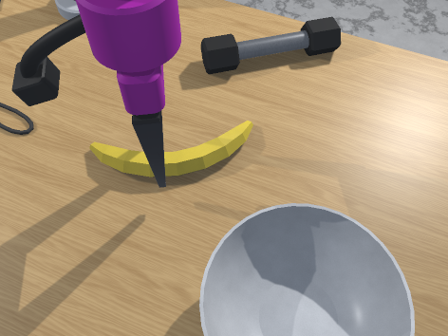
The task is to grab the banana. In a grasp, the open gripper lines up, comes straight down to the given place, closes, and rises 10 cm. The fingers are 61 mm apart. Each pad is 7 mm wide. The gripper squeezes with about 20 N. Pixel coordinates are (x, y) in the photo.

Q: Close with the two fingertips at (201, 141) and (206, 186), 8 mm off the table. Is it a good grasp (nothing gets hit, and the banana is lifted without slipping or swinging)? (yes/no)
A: yes
